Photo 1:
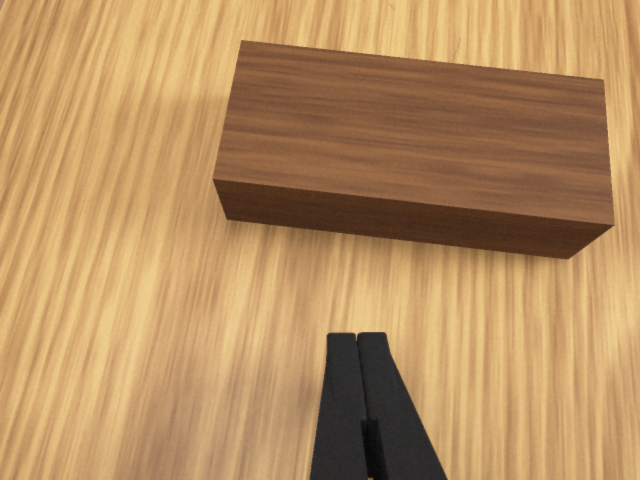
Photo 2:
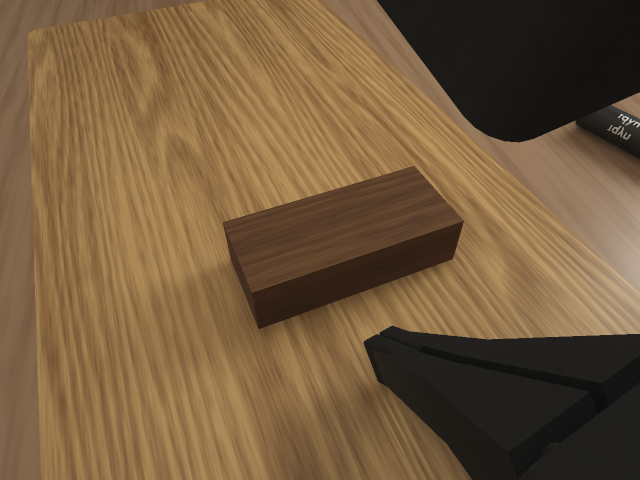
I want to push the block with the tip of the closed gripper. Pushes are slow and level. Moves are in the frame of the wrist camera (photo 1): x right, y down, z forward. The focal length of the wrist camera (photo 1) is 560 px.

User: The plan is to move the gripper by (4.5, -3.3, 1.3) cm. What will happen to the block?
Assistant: It slides, and turns counterclockwise by about 15° (seen from above).

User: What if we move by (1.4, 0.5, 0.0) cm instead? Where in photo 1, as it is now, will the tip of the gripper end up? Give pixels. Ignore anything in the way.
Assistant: (422, 384)

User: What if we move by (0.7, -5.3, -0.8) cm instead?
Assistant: (395, 99)
